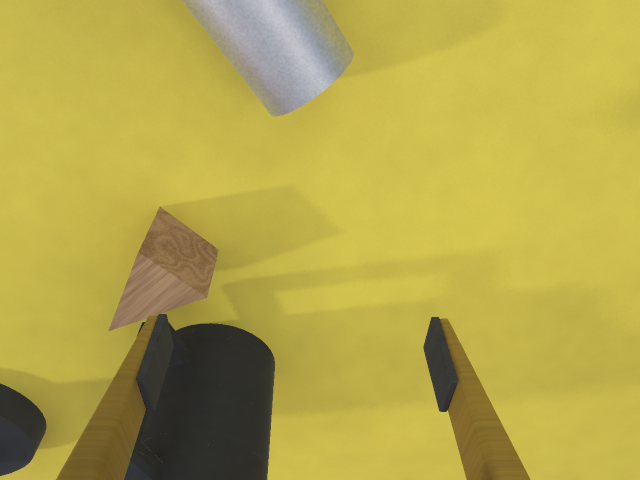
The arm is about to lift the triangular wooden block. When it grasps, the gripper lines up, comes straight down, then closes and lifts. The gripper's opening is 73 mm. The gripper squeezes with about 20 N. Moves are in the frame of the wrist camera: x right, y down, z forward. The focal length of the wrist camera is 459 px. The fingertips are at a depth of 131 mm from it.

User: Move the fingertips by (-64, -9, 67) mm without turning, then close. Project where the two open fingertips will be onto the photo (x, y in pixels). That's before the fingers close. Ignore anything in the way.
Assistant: (71, 278) and (242, 280)

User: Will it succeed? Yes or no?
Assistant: Yes
